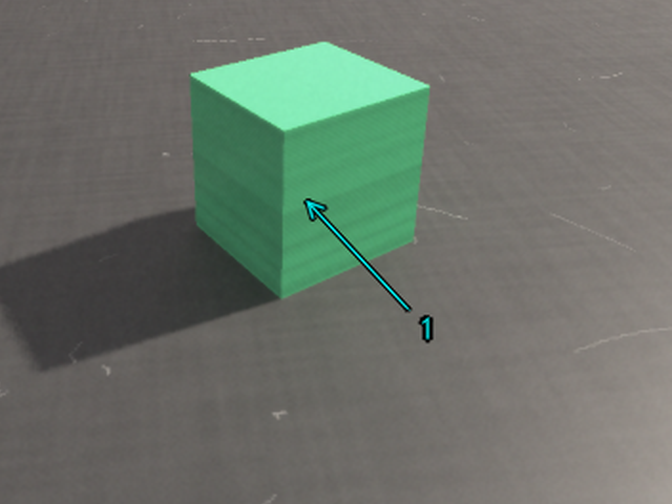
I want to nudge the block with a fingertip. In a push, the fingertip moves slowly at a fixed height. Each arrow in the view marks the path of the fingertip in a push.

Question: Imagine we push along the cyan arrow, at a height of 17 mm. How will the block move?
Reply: It slides, and turns clockwise by about 10° (seen from above).
